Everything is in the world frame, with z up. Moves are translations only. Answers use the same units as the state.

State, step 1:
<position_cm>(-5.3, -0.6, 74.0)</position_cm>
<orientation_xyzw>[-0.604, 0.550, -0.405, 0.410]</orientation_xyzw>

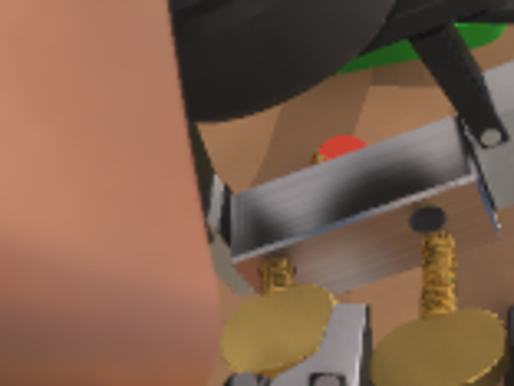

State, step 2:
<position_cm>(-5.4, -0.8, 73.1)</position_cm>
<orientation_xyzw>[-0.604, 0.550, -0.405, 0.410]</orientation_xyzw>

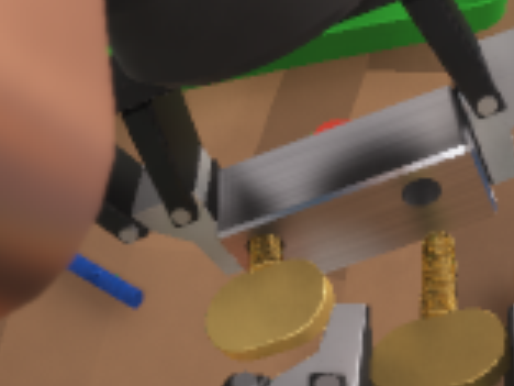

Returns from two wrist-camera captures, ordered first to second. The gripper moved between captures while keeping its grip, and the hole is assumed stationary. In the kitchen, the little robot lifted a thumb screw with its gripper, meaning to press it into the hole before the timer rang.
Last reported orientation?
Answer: [-0.604, 0.550, -0.405, 0.410]
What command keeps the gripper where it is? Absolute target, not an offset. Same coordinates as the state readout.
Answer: (-5.4, -0.8, 73.1)
